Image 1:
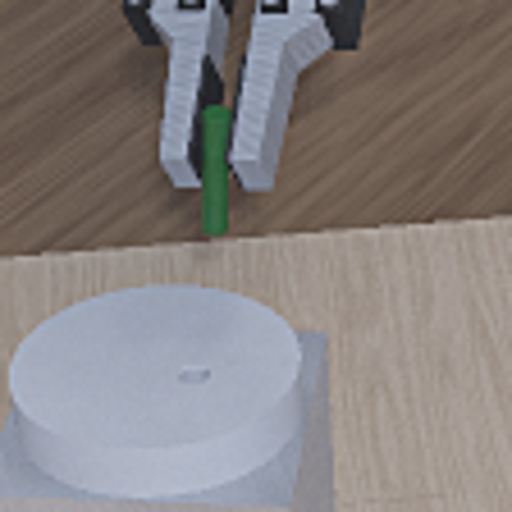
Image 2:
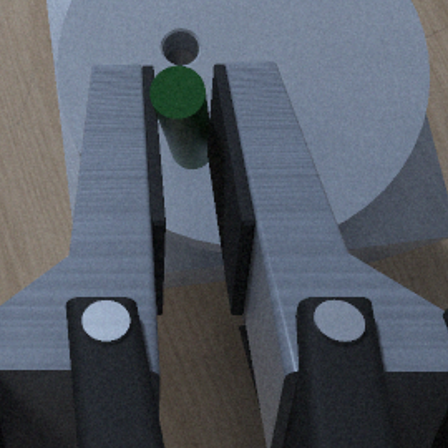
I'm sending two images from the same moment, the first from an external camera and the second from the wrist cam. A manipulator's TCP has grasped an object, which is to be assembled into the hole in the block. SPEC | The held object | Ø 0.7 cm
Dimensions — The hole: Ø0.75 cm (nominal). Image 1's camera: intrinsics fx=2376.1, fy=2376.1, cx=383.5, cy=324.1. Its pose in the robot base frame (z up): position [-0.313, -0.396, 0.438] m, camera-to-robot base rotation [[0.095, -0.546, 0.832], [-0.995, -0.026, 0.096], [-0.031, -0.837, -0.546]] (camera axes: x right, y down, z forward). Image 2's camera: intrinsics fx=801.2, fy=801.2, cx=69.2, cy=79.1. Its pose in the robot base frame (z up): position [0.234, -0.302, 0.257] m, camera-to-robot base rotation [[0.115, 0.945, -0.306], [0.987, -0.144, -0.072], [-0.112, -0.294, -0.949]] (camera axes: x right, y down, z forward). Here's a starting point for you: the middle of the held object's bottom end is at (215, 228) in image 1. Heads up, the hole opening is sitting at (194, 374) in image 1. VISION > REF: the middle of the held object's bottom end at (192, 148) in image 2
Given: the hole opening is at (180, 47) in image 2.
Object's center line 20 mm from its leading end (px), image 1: (216, 161)
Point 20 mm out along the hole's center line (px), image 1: (188, 308)
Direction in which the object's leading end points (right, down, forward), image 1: [-0.05, 0.83, 0.56]
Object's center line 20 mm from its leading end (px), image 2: (184, 119)
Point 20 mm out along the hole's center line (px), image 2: (183, 11)
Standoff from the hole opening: 27.2 mm
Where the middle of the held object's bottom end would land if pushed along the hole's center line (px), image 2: (187, 177)
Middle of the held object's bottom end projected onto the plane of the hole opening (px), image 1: (222, 316)
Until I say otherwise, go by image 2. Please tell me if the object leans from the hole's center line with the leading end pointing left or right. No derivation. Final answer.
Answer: Right
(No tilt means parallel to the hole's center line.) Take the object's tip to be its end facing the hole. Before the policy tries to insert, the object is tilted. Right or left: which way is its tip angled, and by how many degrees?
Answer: Right, 5 degrees
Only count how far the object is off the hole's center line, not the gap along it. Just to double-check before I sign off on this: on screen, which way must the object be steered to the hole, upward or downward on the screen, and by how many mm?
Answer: Upward, 27.3 mm
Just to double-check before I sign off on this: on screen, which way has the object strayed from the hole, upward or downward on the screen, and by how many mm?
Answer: Downward, 27.3 mm
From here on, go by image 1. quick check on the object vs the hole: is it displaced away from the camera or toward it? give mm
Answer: away from the camera, 26.0 mm
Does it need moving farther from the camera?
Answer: No.
